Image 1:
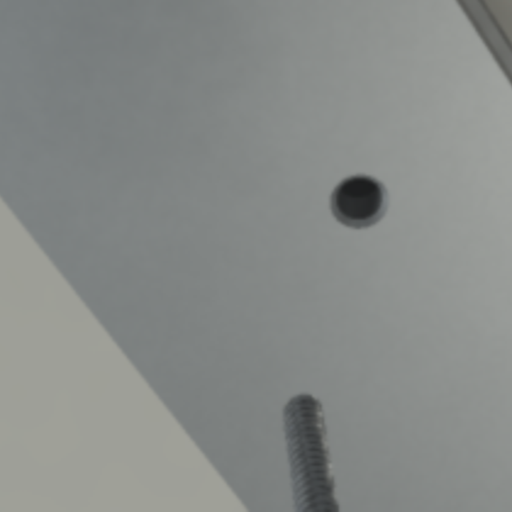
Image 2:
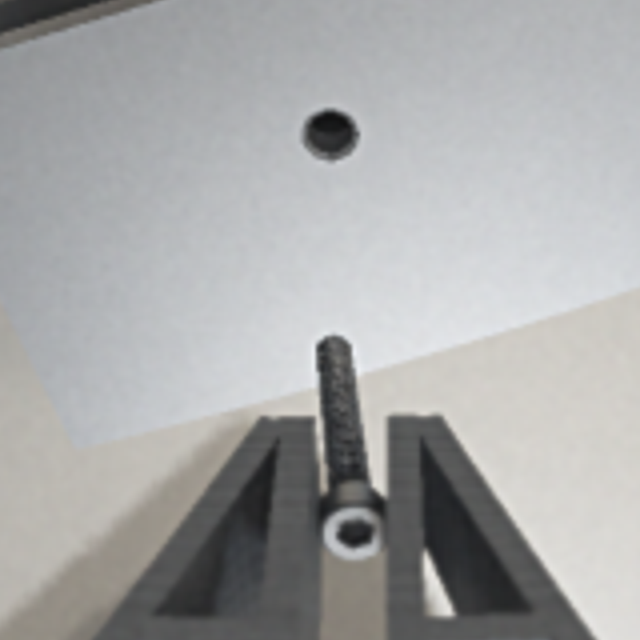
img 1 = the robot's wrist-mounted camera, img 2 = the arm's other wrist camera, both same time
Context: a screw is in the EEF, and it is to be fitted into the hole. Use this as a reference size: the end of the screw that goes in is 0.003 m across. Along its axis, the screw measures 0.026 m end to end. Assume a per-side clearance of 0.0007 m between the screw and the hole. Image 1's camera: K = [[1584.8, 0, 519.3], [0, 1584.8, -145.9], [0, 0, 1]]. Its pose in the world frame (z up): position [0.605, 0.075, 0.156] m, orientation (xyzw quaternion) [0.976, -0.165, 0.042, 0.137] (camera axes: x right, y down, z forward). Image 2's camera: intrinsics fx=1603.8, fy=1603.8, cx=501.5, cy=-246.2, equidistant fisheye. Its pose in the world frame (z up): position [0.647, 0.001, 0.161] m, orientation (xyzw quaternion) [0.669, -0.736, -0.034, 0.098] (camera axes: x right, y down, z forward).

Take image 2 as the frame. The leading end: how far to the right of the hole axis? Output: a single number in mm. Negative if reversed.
0.2
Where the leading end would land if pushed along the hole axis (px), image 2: (332, 185)
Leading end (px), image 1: (302, 409)
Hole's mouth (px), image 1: (359, 201)
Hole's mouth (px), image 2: (330, 135)
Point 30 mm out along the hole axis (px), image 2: (330, 292)
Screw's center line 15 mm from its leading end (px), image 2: (344, 445)

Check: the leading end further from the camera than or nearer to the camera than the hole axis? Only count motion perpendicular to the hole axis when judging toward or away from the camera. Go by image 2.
Further

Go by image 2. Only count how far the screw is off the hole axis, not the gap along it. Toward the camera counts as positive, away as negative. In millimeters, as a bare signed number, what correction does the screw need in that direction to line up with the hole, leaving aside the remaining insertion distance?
5.3
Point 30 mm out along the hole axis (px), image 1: (371, 389)
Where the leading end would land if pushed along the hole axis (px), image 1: (303, 217)

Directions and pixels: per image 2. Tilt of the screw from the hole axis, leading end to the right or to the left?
Left
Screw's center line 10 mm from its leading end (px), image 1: (314, 498)
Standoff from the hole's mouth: 30.0 mm

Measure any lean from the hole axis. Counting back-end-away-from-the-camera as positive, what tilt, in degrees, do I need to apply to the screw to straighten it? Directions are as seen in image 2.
4.8 degrees

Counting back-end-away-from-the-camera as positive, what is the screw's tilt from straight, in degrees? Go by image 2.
-4.8 degrees
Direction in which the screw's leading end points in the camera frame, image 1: [-0.22, -0.28, 0.94]
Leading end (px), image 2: (333, 350)

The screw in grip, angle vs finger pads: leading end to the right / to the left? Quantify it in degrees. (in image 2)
4.7° left
